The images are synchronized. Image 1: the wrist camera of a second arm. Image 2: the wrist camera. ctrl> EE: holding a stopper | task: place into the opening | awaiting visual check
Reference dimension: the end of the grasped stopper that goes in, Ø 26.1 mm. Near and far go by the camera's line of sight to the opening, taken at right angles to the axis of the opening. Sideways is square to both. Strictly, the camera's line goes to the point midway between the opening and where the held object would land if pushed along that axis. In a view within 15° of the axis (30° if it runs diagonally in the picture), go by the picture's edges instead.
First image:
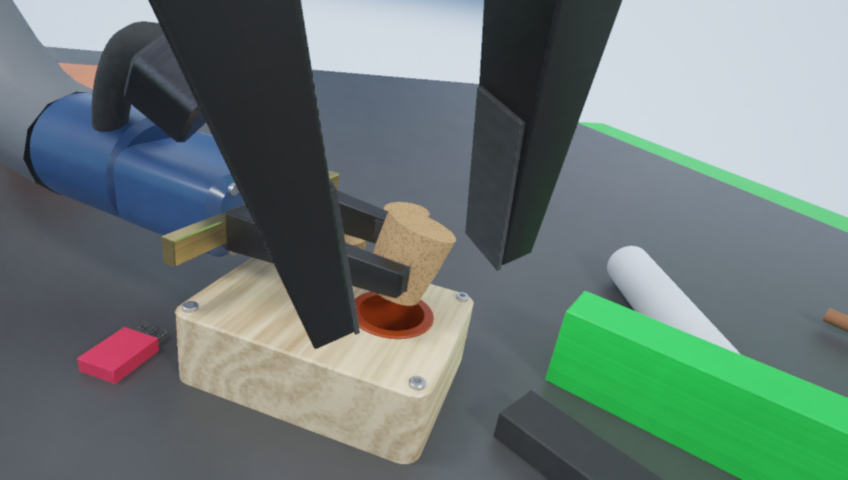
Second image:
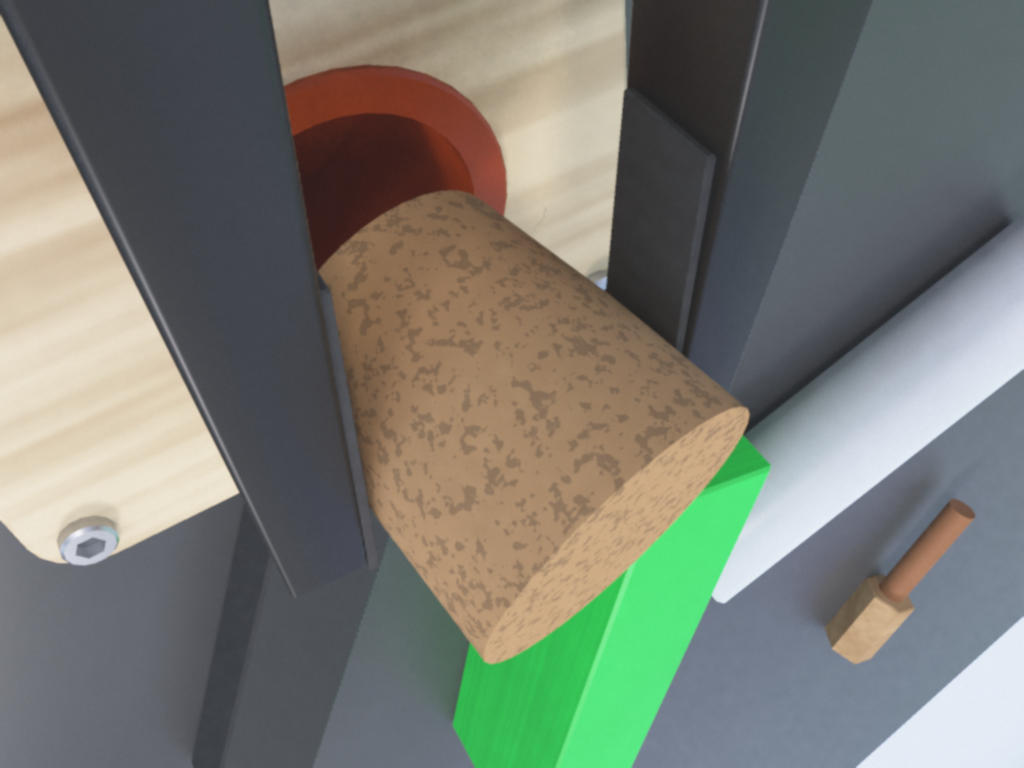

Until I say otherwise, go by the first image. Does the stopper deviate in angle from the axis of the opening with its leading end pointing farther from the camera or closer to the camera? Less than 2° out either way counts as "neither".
Closer
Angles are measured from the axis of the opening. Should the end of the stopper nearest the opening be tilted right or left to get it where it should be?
right
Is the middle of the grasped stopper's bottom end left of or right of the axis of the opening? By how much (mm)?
Left, 1.1 mm
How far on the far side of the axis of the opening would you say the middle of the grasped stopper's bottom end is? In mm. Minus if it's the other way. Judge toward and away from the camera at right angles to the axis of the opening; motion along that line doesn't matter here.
0.1
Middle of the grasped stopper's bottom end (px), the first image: [392, 288]
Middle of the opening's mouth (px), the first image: [392, 311]
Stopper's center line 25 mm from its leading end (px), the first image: [418, 233]
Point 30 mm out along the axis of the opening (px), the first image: [401, 244]
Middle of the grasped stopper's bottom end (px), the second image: [391, 298]
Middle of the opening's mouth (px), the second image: [350, 241]
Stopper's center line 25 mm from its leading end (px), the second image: [587, 503]
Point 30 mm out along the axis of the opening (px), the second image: [504, 459]
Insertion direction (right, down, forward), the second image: [-0.49, -0.64, 0.60]
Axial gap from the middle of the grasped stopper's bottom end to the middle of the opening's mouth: 10.3 mm
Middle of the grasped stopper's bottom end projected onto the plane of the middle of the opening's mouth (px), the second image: [346, 233]
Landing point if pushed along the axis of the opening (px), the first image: [389, 310]
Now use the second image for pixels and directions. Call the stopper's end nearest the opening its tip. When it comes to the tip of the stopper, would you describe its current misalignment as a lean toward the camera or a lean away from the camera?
Toward
